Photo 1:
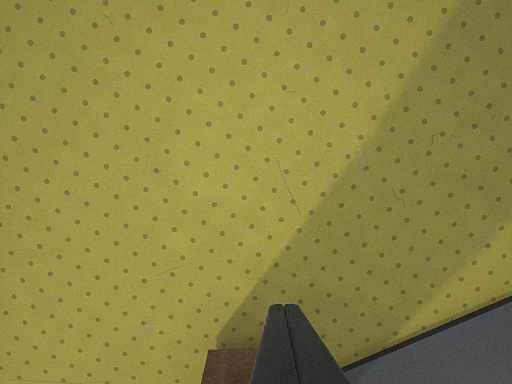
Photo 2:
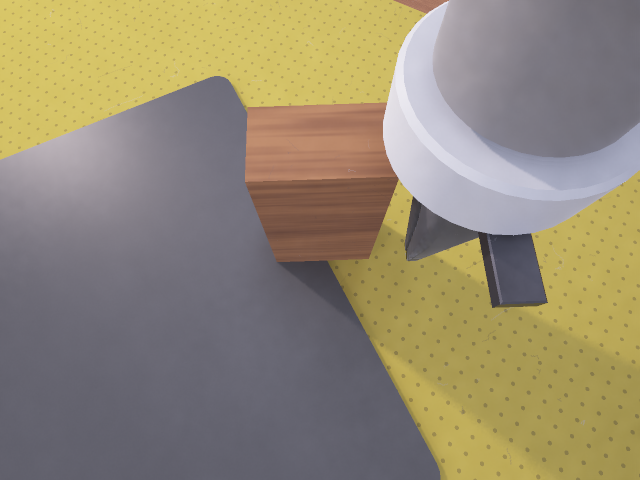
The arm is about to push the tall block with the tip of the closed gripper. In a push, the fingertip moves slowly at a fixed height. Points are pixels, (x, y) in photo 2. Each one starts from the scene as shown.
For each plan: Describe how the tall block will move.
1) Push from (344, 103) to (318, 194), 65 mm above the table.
It starts to tip over.
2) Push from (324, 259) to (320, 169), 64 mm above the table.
It starts to tip over.
